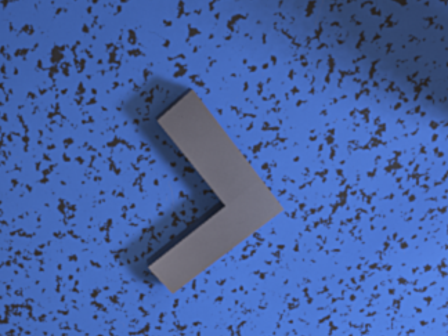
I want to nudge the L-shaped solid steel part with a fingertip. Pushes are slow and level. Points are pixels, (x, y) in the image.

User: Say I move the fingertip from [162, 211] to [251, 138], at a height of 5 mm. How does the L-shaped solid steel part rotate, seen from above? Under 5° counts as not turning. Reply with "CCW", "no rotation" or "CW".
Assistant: CW
